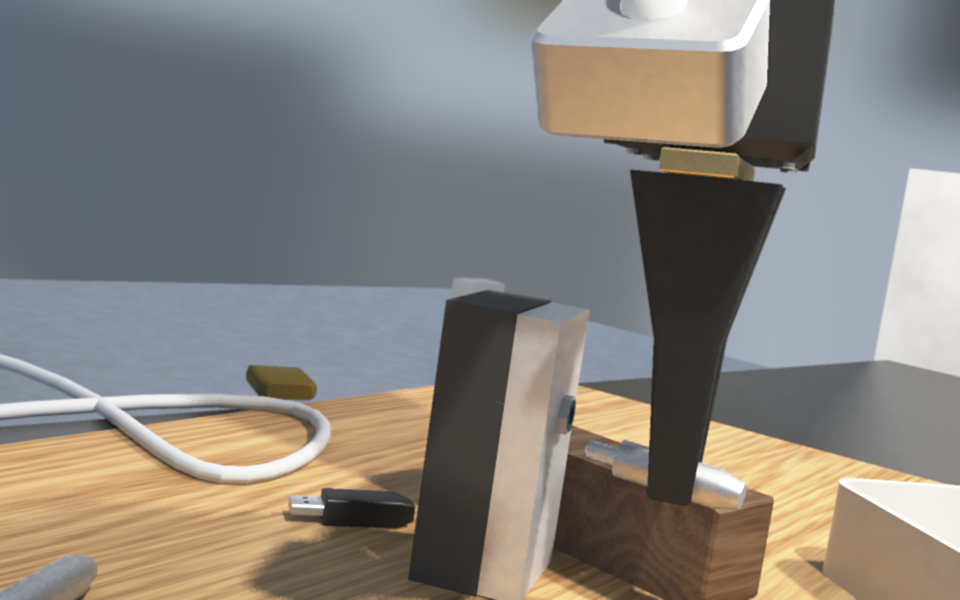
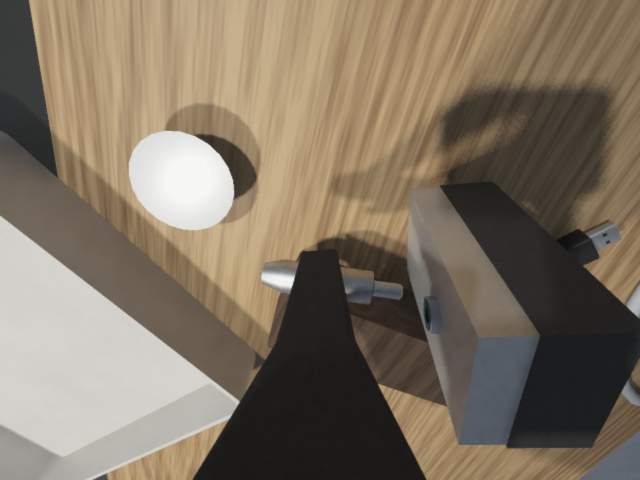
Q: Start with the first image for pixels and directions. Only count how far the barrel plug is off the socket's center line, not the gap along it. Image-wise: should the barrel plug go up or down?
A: Up
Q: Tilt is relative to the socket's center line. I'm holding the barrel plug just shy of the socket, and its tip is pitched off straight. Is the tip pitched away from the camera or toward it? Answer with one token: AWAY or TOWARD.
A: AWAY
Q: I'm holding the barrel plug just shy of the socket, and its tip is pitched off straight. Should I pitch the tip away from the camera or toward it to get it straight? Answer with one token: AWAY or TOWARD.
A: TOWARD
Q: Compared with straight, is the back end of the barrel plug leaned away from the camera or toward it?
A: Toward the camera
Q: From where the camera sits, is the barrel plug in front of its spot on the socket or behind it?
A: in front
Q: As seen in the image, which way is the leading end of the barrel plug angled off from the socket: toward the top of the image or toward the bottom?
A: top
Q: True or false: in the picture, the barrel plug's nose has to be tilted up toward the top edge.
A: False
